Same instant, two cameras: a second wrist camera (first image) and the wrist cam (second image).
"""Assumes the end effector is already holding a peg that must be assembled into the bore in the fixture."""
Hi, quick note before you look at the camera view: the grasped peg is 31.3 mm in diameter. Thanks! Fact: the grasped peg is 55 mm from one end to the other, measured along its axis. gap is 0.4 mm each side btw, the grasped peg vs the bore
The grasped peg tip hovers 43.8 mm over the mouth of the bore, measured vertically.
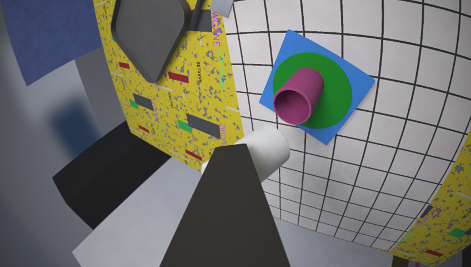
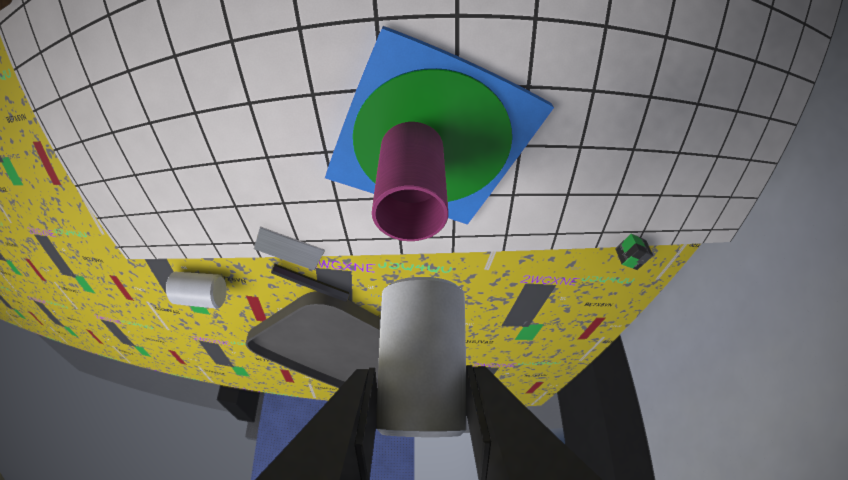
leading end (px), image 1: (274, 143)
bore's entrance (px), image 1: (291, 107)
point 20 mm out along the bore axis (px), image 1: (283, 118)
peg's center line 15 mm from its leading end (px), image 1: (260, 153)
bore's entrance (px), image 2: (409, 215)
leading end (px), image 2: (423, 289)
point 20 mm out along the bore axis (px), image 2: (409, 248)
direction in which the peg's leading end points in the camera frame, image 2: [0.02, -0.89, 0.46]
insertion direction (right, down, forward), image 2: [-0.01, -0.74, 0.68]
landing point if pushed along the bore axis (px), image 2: (422, 211)
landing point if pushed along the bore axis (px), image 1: (294, 113)
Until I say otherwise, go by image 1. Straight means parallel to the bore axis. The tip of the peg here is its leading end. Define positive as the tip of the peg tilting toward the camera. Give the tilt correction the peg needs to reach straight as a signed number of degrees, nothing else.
-6
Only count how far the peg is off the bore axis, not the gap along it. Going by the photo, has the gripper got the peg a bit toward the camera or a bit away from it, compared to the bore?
A bit away from the camera, 3.9 mm.
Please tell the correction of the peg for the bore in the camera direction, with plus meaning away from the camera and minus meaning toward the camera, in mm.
-3.9 mm
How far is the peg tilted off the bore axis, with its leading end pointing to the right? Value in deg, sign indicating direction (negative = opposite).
14
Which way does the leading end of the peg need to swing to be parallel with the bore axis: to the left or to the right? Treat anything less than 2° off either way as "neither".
left
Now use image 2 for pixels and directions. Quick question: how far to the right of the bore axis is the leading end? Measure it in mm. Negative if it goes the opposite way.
6.0
